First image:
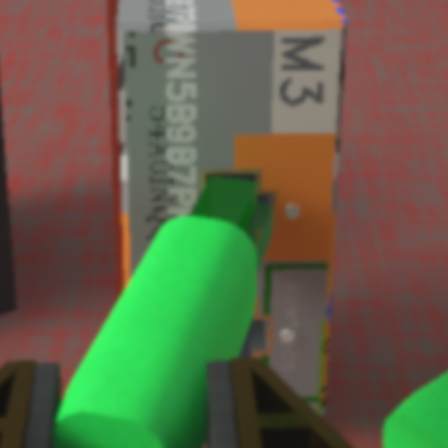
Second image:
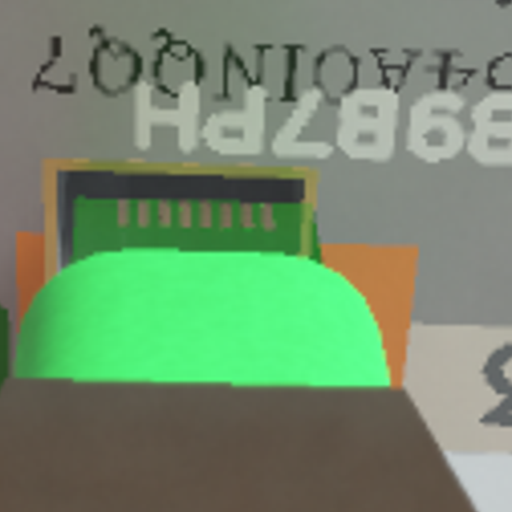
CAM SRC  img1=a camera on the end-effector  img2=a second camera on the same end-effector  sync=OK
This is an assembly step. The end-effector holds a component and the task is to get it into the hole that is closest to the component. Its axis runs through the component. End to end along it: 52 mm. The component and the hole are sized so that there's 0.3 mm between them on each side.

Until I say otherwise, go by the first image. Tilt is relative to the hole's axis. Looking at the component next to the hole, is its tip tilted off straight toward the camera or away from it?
Its tip is tilted off away from the camera.

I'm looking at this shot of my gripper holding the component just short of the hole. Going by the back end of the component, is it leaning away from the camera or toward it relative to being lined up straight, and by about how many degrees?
Toward the camera, 3°

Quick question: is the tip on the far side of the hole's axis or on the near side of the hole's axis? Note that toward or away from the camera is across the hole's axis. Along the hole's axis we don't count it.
Near side

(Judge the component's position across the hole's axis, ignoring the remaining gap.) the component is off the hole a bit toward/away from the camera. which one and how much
toward, 0.7 mm

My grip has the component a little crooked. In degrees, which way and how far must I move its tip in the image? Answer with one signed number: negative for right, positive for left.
17°

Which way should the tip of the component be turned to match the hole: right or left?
Left

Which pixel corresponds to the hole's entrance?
[231, 211]

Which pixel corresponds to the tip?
[233, 214]

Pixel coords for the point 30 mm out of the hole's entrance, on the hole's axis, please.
[247, 346]

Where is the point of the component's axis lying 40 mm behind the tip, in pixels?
[147, 397]

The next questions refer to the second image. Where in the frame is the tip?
[192, 262]

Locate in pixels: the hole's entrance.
[178, 232]

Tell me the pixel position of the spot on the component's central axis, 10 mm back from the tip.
[196, 340]

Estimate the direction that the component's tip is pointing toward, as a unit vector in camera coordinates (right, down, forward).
[-0.04, -0.45, 0.89]

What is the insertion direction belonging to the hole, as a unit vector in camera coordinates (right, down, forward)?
[0.00, -0.69, 0.72]

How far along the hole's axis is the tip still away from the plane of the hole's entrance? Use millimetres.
2.1 mm

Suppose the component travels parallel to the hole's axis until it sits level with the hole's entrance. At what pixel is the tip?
[193, 236]

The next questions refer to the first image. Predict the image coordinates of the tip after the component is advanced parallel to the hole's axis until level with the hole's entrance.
[232, 207]
